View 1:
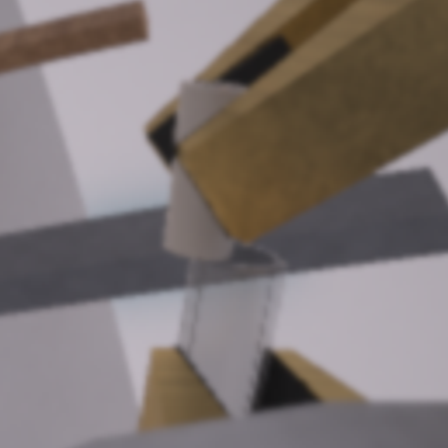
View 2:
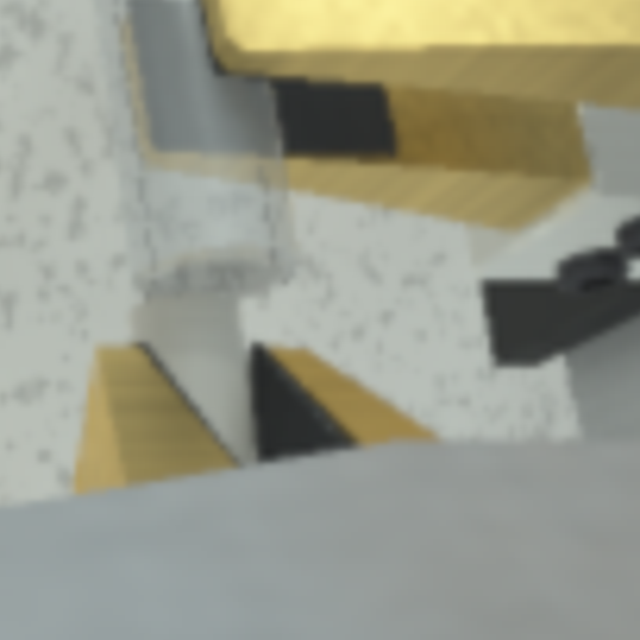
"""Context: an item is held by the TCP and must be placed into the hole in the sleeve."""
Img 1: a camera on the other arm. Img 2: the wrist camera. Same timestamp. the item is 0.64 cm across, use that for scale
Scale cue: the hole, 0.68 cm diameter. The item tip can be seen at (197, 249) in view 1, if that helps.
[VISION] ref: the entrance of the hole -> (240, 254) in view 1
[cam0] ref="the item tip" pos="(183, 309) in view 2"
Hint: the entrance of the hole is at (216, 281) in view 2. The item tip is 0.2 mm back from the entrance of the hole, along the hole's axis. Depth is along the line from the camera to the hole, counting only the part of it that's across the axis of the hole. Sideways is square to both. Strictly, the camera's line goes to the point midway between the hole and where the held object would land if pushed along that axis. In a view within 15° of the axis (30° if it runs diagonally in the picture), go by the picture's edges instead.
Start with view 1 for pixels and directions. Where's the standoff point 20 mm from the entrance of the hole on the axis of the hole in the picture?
(265, 38)

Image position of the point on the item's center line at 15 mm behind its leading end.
(215, 86)

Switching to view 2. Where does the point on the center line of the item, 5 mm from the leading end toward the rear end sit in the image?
(193, 398)

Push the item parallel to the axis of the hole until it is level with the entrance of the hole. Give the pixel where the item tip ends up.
(183, 306)

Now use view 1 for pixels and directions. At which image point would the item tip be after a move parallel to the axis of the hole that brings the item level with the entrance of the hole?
(197, 251)

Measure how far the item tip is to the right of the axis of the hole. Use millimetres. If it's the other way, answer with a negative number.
-4.0
